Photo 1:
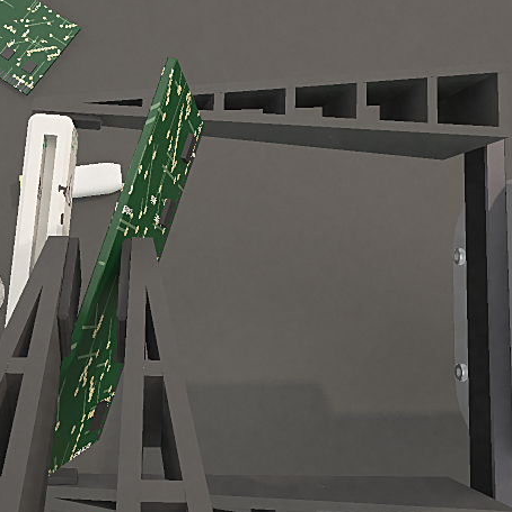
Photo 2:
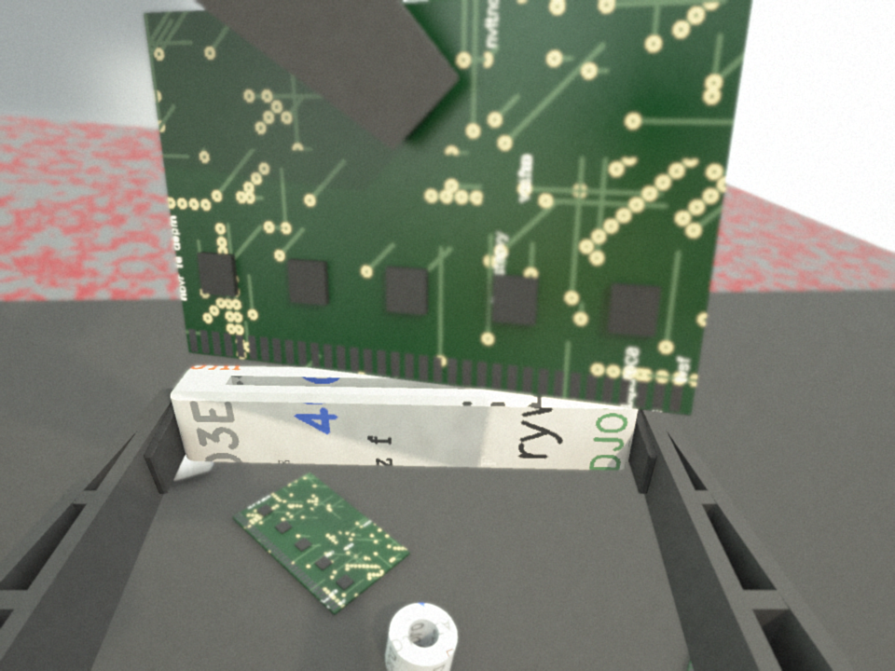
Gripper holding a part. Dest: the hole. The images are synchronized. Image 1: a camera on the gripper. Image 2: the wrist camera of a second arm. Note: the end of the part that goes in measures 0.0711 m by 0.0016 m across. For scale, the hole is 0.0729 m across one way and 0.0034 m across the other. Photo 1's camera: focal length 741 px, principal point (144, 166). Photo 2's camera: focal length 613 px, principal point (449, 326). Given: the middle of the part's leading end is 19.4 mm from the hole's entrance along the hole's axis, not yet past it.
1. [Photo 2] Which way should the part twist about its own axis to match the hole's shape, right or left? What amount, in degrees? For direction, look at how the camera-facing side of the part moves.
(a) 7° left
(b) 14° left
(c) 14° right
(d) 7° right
c
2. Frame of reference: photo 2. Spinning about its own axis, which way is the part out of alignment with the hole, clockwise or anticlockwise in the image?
It's out clockwise.
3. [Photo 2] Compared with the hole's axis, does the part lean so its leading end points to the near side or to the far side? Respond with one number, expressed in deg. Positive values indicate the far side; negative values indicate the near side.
-10
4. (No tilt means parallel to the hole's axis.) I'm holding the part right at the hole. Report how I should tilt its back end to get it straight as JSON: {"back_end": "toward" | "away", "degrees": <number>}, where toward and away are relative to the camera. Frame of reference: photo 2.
{"back_end": "toward", "degrees": 10}
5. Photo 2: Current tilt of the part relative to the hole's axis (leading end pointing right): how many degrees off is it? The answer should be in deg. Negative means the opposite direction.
-1
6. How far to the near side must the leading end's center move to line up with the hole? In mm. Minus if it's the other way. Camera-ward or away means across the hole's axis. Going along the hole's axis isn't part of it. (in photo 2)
-28
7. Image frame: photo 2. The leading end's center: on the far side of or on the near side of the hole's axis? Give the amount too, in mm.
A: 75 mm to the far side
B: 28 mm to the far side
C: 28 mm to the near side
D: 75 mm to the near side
C
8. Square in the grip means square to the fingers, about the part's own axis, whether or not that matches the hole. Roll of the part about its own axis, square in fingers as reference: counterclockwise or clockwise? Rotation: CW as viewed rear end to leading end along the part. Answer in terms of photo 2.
clockwise
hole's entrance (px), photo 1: (35, 279)
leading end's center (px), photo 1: (150, 277)
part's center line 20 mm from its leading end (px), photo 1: (132, 273)
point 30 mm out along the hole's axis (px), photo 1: (12, 276)
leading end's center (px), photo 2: (414, 379)
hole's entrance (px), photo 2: (416, 383)
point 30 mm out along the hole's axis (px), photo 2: (412, 235)
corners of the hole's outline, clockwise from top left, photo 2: (230, 375), (605, 382), (608, 392), (224, 385)
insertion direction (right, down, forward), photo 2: [0.00, 0.88, 0.48]
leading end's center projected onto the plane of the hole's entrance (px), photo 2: (417, 486)
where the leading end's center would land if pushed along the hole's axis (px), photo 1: (150, 279)
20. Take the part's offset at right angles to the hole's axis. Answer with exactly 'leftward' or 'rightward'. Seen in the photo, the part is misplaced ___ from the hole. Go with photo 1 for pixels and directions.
rightward
